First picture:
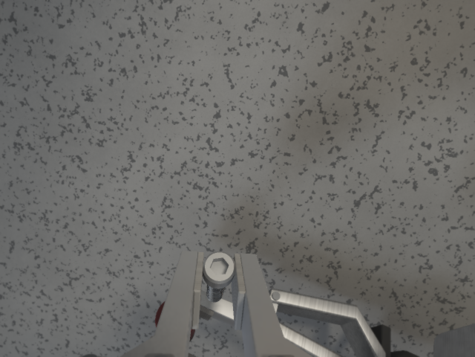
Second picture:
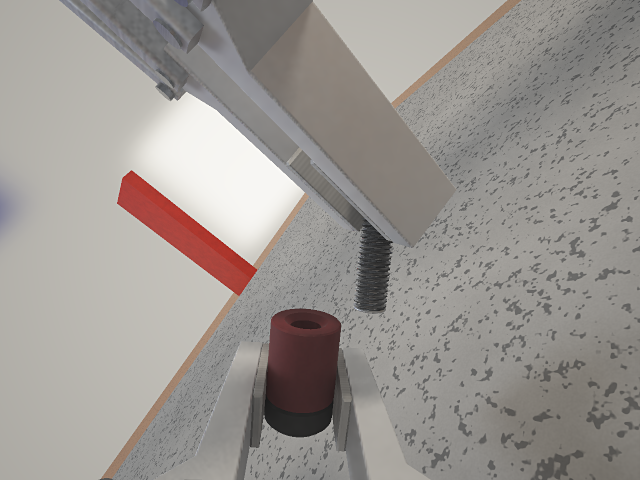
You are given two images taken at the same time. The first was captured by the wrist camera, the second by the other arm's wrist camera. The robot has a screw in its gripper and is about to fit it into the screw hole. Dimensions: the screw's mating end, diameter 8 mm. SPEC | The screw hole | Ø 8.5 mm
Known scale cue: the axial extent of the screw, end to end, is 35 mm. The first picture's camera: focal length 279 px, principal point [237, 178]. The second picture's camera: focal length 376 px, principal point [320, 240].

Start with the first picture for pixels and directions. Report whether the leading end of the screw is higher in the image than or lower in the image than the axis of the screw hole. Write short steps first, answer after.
Leading end at [214, 293], screw hole at [176, 317]
Gap along the axis ≈ 9.0 mm
Pushed straight in, it lands at [213, 299]
Its miss has a component of 19.7 px up in the image
Scale that way ≈ 2.24 px/mm
Offset = 19.7 / 2.24 = 8.8 mm
Answer: higher
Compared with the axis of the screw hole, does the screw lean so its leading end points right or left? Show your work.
Leading end at [214, 293]
30 mm back along its center line: [218, 271]
If it were straight, that would be at [220, 271]
The difference has a component of 2.1 px left
At about 2.58 px/mm, that's 2.1 / 2.58 = 0.8 mm
Its tail end leans asin(0.8 / 30) = 2° that way, so its leading end points right
Answer: right
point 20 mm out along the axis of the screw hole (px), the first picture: [174, 306]
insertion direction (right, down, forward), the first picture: [-0.14, 0.61, 0.78]
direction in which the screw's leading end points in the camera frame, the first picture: [-0.12, 0.61, 0.78]
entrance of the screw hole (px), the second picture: [306, 320]
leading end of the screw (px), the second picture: [369, 308]
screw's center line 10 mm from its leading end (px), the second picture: [373, 267]
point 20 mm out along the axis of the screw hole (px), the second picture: [312, 248]
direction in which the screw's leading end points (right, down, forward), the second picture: [-0.08, 0.99, 0.14]
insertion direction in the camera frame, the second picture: [-0.09, 0.98, 0.16]
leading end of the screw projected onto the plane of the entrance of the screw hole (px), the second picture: [365, 344]
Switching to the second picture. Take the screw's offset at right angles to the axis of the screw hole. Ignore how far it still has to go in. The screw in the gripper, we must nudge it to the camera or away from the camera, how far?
Away from the camera, 10.9 mm.
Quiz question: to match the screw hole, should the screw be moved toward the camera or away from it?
Away from it
